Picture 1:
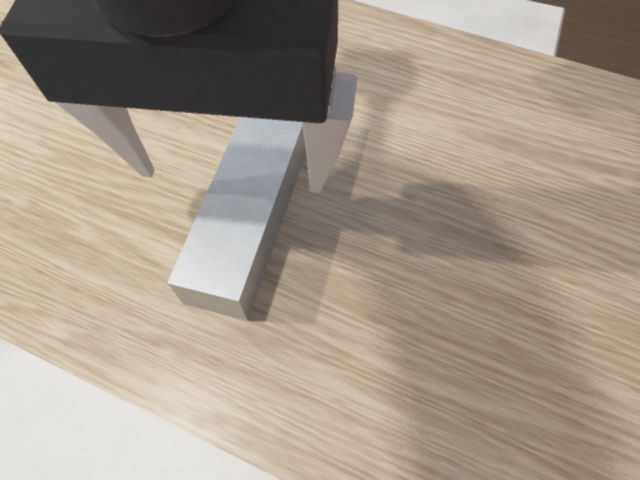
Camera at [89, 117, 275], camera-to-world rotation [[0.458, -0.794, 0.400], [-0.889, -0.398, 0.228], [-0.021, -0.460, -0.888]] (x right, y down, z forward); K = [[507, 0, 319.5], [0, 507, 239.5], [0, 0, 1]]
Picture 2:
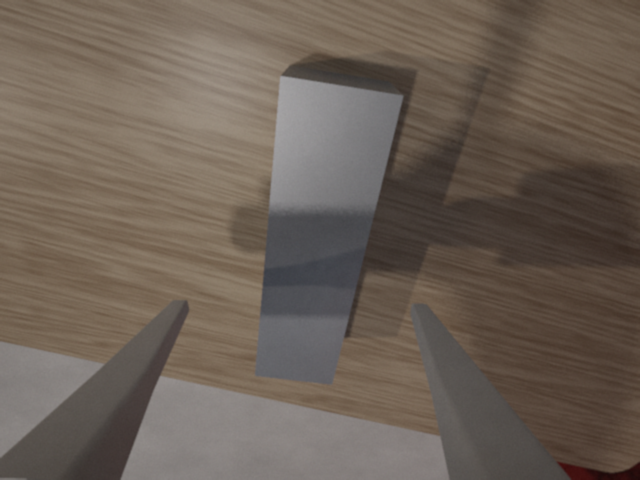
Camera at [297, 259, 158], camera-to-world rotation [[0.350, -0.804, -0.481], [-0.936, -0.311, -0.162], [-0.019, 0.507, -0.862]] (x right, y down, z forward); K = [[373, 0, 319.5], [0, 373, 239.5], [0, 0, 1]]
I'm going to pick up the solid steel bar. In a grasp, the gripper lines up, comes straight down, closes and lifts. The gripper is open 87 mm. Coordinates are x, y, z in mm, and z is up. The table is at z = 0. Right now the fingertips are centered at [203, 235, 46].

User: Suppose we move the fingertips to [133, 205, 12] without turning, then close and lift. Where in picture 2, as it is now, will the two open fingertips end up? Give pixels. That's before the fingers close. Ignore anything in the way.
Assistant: [237, 369] and [389, 372]

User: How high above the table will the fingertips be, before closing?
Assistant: 12 mm

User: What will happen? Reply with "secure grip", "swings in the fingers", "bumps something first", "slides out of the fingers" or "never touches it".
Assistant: never touches it

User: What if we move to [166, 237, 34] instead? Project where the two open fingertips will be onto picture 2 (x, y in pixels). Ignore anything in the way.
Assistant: [177, 344] and [364, 347]

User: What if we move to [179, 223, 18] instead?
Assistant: [222, 309] and [399, 312]

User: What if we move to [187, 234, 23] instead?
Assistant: [201, 298] and [387, 301]

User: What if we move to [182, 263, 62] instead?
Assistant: [87, 353] and [323, 357]

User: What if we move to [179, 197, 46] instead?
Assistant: [265, 369] and [464, 373]

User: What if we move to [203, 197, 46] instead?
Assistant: [280, 331] and [494, 334]

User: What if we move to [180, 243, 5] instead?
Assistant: [191, 281] and [361, 283]
